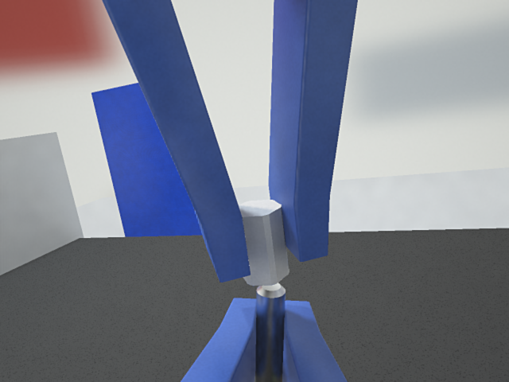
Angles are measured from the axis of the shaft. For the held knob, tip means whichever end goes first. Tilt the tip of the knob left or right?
Left
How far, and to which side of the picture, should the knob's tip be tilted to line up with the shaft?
8° to the left
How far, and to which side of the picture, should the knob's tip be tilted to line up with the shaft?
8° to the left
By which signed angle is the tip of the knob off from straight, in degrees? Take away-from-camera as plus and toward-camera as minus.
+3°
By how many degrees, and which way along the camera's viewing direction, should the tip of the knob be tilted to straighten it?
3° toward the camera
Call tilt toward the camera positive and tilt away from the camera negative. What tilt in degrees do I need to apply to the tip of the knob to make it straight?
+3°
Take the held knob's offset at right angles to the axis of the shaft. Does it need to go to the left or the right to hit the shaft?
right
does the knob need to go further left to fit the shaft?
no
